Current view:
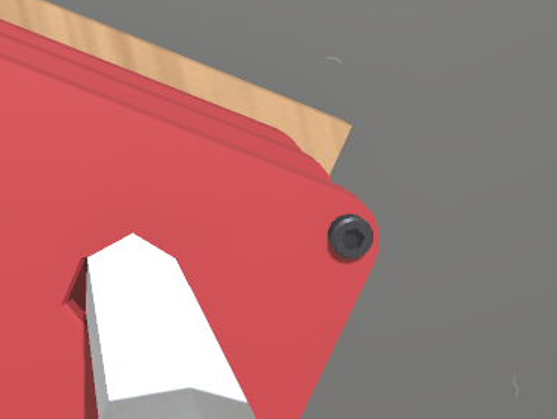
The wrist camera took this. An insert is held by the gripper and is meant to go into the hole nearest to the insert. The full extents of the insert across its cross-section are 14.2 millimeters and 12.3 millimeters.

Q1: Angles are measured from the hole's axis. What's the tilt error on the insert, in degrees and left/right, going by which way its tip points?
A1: 3° left

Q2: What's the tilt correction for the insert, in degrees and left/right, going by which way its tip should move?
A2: 3° right

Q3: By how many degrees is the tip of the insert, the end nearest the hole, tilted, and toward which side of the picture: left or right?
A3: 3° to the left

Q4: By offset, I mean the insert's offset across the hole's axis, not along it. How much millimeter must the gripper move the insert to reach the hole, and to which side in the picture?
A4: 2.5 mm to the left

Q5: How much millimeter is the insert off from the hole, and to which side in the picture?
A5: 2.5 mm to the right

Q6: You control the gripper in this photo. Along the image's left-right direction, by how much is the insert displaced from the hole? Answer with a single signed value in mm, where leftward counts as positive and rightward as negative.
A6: -2.5 mm

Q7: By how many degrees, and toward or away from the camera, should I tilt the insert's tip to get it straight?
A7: 4 degrees, toward the camera.

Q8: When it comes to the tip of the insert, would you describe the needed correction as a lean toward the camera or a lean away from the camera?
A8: Toward

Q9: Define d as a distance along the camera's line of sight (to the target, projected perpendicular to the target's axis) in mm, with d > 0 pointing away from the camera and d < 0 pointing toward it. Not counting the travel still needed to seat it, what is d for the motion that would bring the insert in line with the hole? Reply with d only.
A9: 4.8

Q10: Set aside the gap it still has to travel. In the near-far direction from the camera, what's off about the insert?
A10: It's too near the camera.

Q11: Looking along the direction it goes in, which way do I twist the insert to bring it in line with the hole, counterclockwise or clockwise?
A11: Twist it 20° clockwise.
